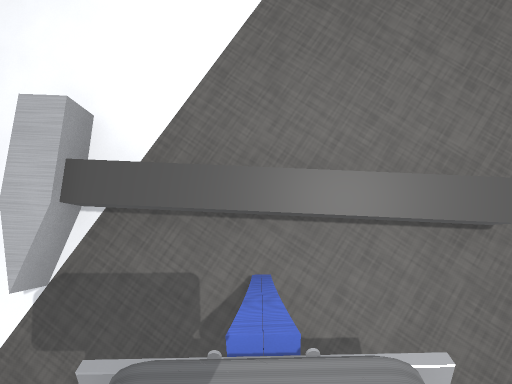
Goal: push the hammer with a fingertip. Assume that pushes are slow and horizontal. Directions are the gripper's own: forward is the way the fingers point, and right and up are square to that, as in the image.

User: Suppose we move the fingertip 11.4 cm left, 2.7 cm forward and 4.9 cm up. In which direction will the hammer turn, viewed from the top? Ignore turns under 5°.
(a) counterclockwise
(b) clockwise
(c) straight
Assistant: c
